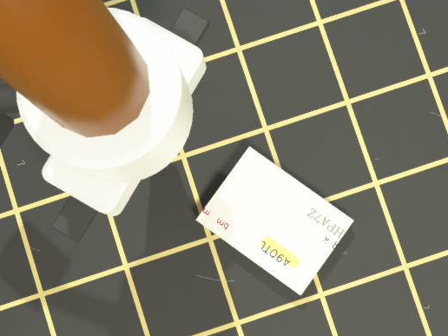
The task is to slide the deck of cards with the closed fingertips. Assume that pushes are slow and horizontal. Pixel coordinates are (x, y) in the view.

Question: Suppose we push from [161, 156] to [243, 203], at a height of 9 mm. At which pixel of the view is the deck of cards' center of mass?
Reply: [274, 221]

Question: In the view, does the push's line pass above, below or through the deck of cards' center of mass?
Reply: Through it

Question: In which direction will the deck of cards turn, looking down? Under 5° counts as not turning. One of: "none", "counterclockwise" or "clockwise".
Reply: none
